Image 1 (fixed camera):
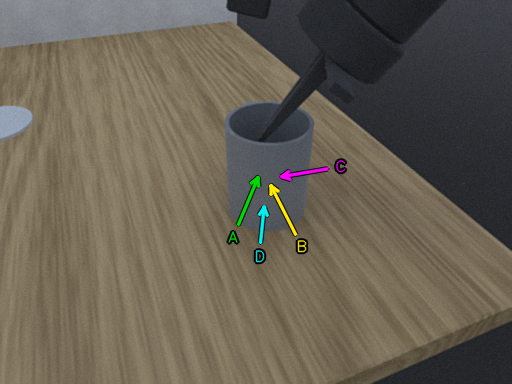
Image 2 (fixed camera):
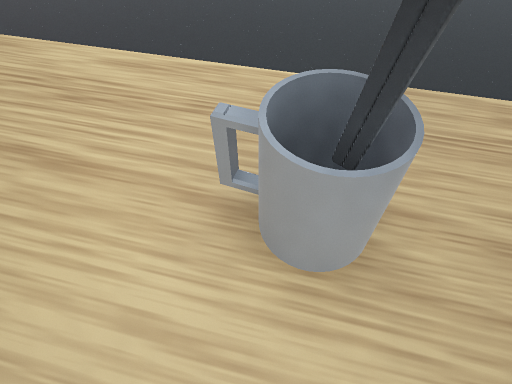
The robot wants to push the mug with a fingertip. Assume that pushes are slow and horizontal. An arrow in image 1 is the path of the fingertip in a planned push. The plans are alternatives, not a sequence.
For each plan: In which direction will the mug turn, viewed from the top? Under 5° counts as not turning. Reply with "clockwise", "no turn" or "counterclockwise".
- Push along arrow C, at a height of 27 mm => no turn
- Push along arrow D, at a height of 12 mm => no turn
